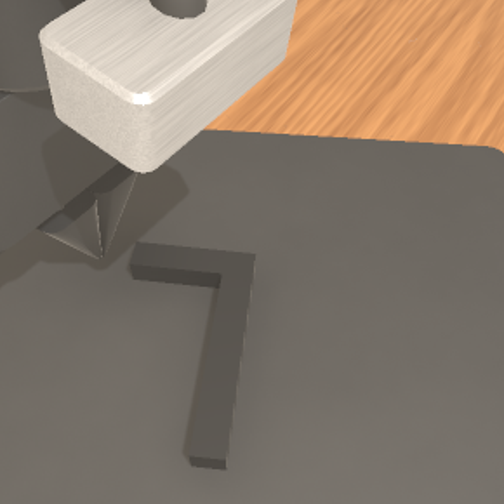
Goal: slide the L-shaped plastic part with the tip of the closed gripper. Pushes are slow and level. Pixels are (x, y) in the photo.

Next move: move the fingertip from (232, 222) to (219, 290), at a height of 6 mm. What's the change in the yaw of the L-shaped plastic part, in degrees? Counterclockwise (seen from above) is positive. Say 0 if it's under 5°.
0
